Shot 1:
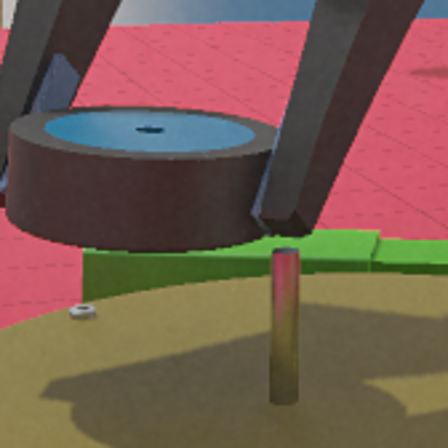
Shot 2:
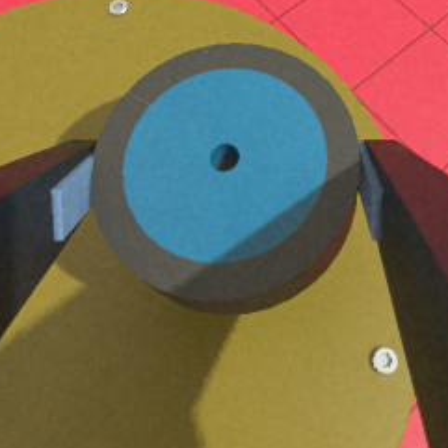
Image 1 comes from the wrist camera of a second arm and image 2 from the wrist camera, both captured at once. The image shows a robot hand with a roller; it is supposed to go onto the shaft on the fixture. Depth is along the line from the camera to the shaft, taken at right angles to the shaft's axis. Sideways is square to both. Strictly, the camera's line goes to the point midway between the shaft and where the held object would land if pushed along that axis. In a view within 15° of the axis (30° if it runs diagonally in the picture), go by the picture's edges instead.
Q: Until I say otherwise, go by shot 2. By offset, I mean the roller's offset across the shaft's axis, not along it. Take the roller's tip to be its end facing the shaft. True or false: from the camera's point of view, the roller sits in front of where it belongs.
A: True
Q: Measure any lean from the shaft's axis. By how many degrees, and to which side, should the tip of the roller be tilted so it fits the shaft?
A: 2.9° to the left
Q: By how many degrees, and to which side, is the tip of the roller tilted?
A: 2.9° to the right
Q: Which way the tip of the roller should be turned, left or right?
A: It should be turned to the left.
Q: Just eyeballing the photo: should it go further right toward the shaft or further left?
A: It should go further left.
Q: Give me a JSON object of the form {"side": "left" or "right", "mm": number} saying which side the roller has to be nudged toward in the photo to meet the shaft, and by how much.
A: {"side": "left", "mm": 23}
